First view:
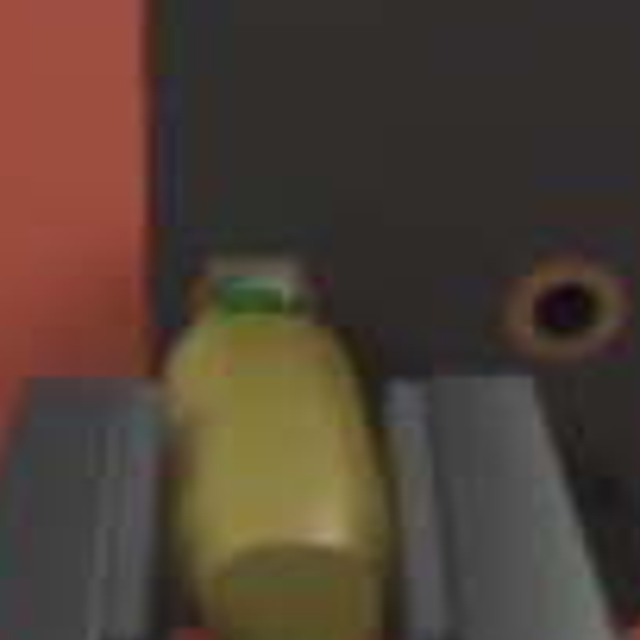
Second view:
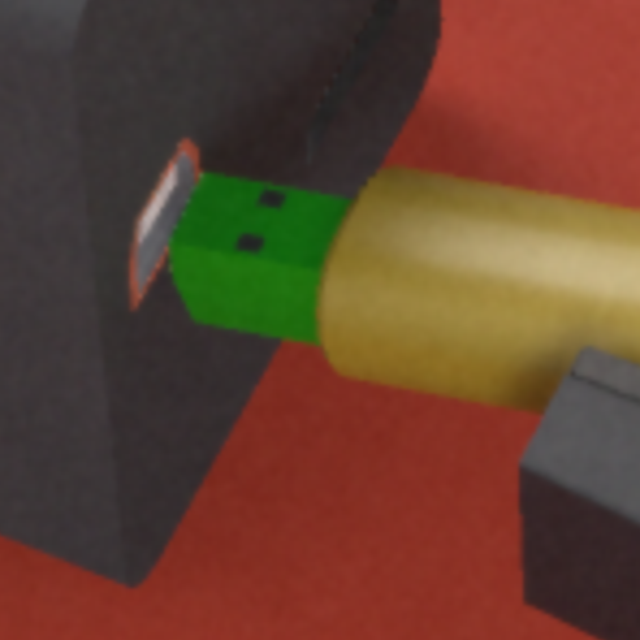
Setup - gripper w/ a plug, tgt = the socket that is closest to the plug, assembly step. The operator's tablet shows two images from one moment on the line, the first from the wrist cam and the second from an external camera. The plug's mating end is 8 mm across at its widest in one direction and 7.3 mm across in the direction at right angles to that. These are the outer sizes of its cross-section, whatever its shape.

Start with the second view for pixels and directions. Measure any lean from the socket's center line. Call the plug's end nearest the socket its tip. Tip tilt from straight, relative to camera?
12° away from the camera.

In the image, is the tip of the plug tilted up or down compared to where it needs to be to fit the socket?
down

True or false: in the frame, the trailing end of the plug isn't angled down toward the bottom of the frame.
True

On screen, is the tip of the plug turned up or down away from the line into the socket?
down
